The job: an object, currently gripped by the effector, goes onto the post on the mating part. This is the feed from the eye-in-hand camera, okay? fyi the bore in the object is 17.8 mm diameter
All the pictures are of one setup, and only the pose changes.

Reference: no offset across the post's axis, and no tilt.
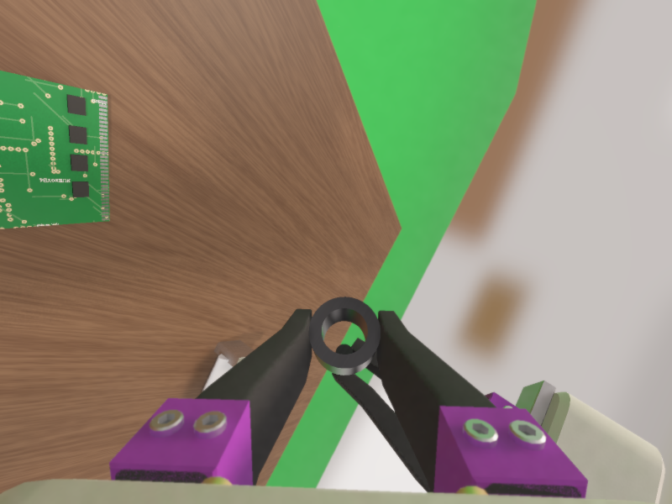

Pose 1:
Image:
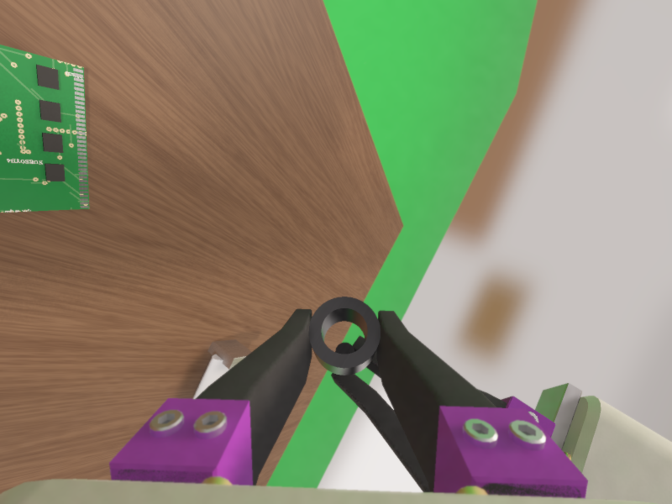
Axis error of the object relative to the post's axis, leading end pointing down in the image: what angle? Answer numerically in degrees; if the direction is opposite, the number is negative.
+0.3
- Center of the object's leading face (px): [344, 341]

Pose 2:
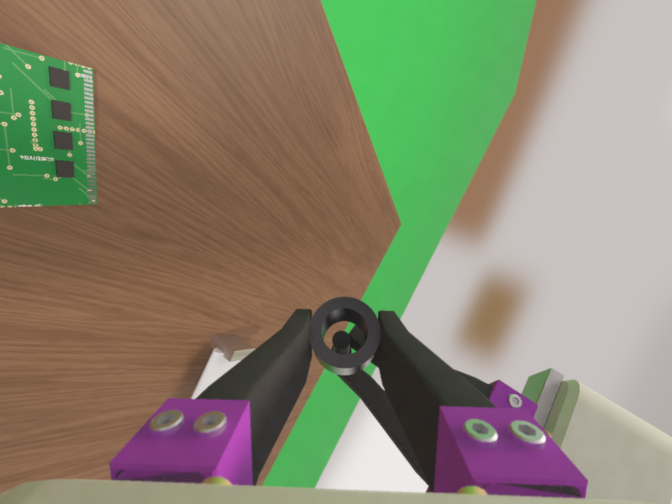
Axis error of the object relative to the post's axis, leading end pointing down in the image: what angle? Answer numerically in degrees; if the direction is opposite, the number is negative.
+0.1
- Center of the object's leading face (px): [344, 341]

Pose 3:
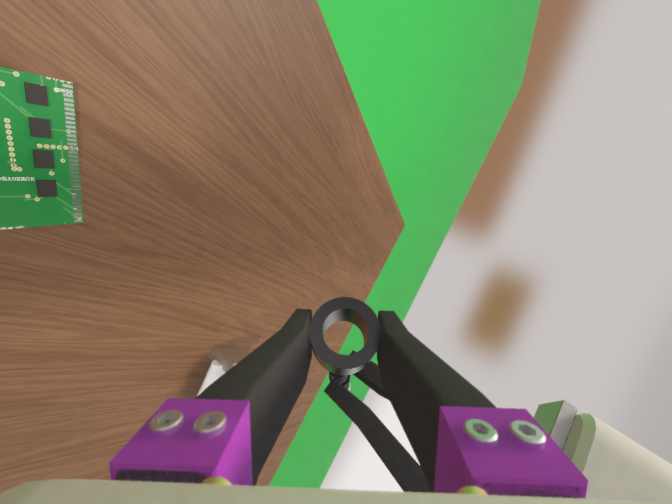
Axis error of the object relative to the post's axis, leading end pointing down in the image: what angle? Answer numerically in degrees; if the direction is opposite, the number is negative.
0.0
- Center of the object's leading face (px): [343, 341]

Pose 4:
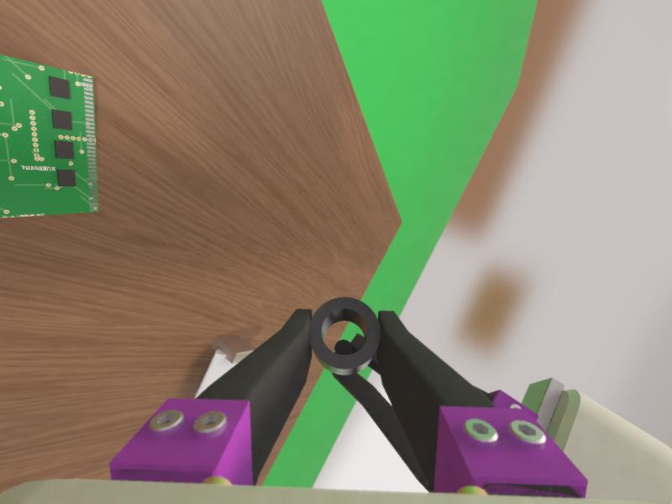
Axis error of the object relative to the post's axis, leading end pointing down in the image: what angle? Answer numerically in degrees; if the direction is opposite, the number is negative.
+0.1
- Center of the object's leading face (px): [344, 341]
